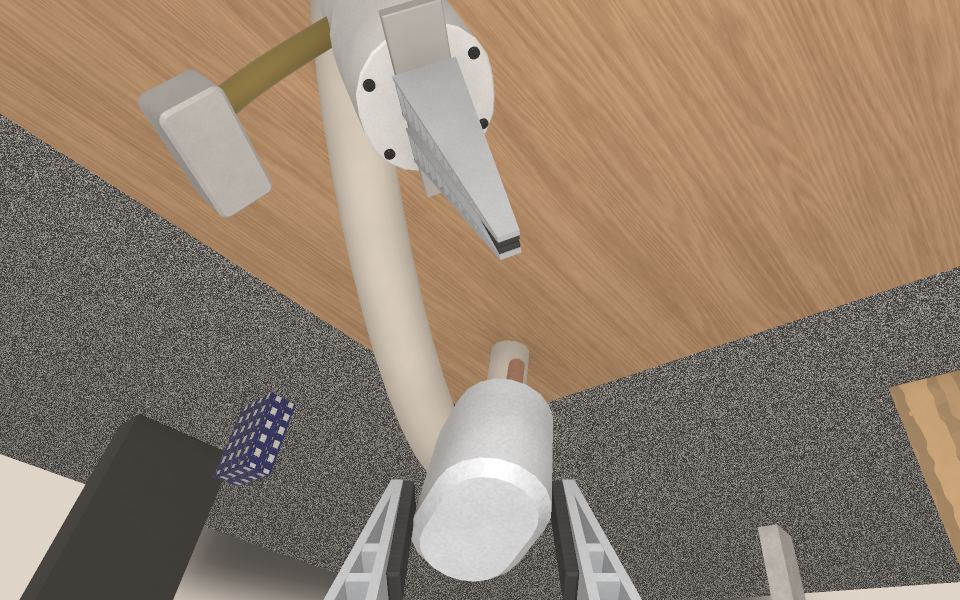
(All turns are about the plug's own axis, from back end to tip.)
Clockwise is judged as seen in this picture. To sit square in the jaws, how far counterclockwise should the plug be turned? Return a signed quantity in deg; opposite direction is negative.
27

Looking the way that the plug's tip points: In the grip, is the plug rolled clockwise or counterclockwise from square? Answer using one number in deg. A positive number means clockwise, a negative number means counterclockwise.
27
